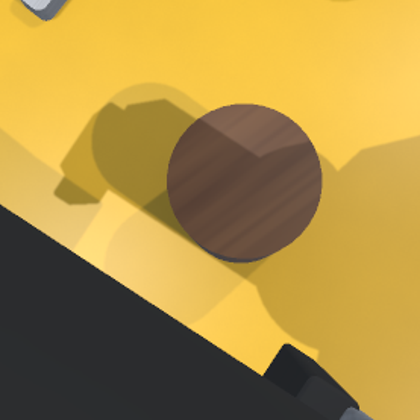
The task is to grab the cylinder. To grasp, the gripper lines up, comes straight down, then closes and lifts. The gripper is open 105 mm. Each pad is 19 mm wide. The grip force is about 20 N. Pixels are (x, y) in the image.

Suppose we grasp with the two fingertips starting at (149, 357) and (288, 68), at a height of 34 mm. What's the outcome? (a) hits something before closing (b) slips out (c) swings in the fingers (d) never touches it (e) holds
e
